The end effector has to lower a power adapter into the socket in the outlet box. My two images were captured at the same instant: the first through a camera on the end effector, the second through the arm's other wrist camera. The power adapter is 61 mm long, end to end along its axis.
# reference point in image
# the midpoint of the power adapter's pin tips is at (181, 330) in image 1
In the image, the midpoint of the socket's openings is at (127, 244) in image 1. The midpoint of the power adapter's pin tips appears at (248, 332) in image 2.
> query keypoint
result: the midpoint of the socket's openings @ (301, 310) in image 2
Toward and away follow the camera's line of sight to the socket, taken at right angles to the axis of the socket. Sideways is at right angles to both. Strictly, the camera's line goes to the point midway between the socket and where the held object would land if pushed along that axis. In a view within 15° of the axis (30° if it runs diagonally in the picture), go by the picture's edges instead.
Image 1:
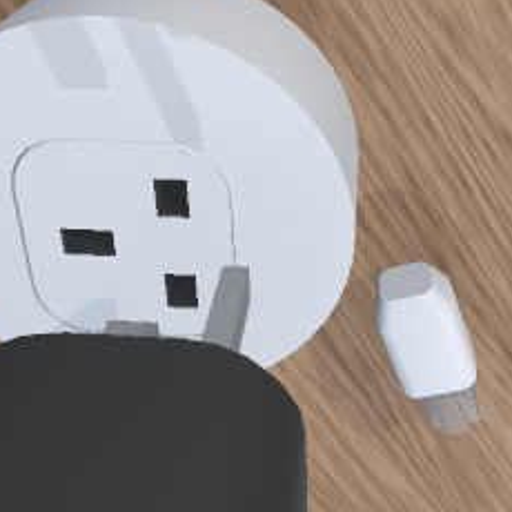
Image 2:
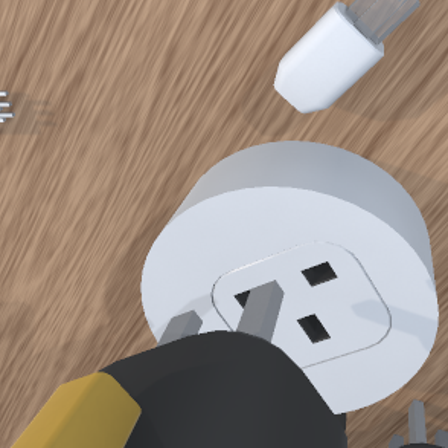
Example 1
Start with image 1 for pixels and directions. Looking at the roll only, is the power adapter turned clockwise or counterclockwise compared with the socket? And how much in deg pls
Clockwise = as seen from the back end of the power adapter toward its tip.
0 deg

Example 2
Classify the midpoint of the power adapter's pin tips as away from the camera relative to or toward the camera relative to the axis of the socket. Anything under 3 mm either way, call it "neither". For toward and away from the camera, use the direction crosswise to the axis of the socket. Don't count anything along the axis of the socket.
toward

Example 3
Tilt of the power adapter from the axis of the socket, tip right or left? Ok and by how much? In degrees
0 deg
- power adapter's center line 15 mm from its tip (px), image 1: (151, 424)
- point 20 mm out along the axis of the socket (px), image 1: (82, 335)
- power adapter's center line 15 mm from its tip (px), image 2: (227, 397)
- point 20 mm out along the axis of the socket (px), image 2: (286, 379)
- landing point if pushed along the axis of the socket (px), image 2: (269, 271)
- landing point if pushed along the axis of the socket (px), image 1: (210, 242)

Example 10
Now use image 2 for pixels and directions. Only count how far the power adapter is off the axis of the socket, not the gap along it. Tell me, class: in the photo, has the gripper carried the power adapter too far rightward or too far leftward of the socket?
It has carried it too far leftward.

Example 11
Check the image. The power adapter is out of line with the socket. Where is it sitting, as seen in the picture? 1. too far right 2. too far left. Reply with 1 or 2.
2
